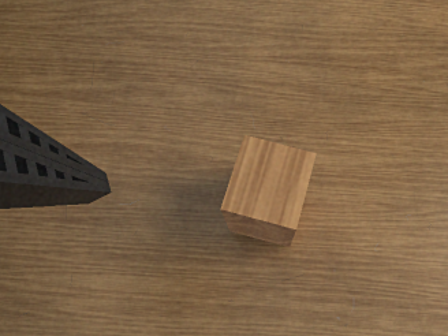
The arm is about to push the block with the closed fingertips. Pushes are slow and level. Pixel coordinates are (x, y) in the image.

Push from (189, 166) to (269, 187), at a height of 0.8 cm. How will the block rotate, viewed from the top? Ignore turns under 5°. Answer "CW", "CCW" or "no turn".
CW
